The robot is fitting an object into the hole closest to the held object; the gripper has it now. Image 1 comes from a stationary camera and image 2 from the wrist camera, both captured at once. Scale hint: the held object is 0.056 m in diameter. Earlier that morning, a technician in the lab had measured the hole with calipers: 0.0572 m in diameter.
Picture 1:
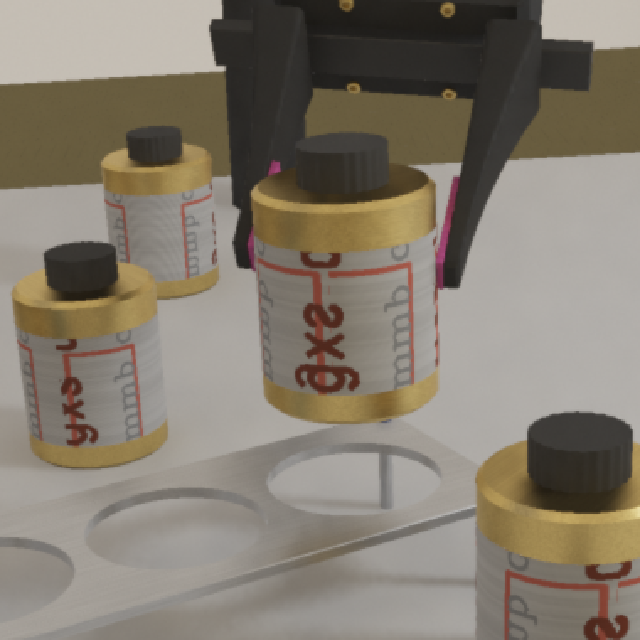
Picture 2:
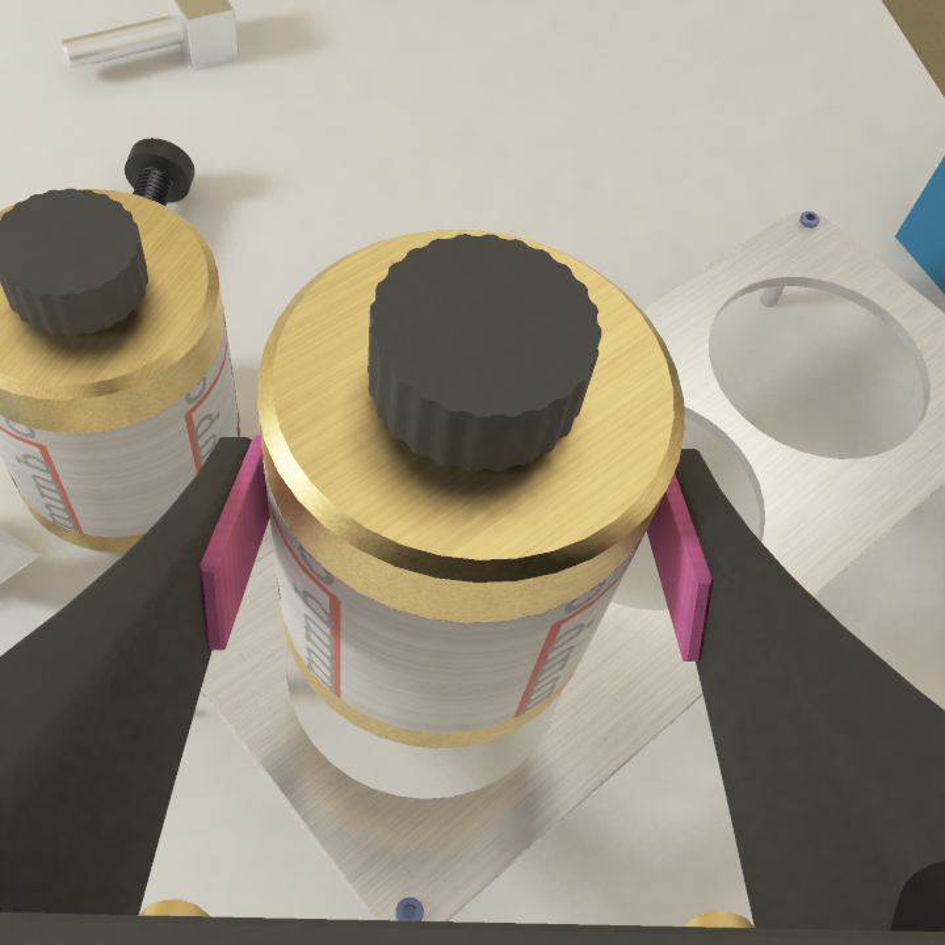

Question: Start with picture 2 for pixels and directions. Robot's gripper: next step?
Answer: It's lined up and straight, so guide it straight in.
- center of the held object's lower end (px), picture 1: (351, 393)
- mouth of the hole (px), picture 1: (354, 477)
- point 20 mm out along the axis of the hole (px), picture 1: (352, 420)
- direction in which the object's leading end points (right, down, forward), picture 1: [0.06, 0.91, 0.40]
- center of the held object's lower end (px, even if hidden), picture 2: (436, 600)
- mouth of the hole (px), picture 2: (426, 658)
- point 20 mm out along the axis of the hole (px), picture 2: (433, 619)
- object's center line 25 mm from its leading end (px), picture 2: (448, 536)
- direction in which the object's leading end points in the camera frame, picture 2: [-0.10, 0.52, 0.85]
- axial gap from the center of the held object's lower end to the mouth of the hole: 29.4 mm
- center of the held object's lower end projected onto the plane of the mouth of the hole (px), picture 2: (426, 660)
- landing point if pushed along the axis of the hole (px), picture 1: (354, 476)

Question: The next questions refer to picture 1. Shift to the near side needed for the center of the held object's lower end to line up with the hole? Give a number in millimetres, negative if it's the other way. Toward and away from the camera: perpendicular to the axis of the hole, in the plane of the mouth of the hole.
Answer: 0.4

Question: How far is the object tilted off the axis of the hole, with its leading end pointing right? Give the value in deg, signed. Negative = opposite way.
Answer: 0
